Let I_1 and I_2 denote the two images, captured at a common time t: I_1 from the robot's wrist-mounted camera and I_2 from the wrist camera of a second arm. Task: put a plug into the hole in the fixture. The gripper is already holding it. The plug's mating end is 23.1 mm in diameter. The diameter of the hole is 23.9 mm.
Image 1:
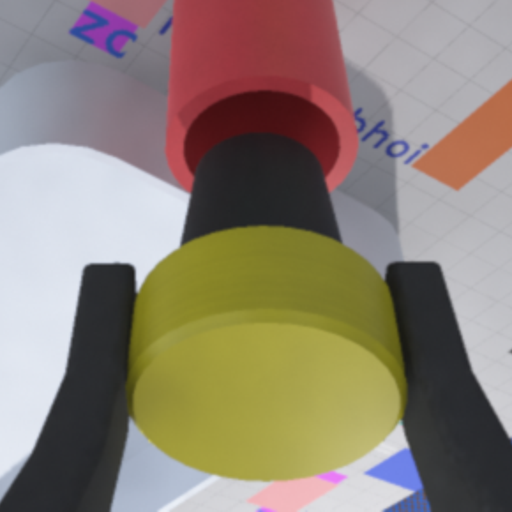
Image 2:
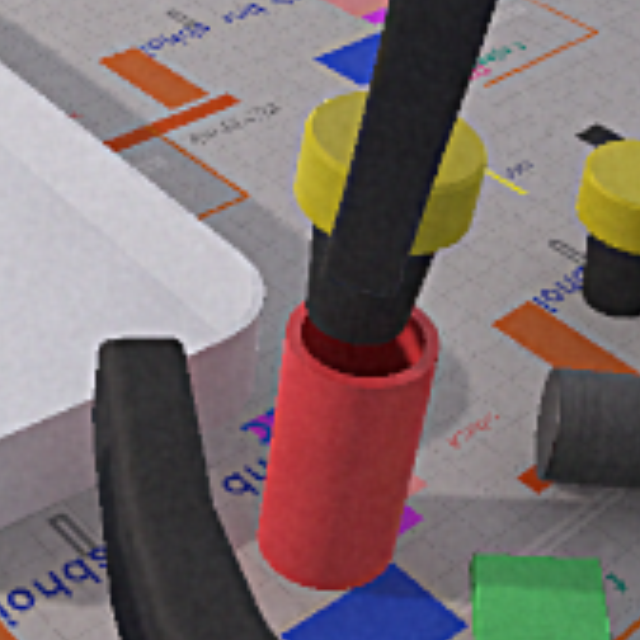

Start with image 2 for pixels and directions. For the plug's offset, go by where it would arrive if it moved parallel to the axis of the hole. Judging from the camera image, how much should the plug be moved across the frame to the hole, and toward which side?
2.0 mm toward the right

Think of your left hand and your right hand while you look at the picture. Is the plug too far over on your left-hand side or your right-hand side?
It's too far over on the left-hand side.
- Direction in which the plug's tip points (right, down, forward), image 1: [0.02, -0.59, 0.81]
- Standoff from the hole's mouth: 4.9 mm
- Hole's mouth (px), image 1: (261, 149)
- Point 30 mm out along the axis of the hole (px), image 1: (271, 316)
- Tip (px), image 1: (259, 182)
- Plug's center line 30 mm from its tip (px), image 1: (263, 349)
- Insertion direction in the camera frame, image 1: [0.00, -0.65, 0.76]

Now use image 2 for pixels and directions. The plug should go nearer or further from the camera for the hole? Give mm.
Nearer, 0.7 mm.
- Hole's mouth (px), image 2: (363, 335)

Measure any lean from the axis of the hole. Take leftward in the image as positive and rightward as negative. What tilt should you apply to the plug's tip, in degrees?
-4°

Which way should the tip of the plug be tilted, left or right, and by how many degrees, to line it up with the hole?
Right, 4 degrees
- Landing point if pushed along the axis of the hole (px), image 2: (353, 332)
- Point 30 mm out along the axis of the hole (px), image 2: (384, 203)
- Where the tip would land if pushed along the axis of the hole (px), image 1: (257, 159)
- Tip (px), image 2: (356, 311)
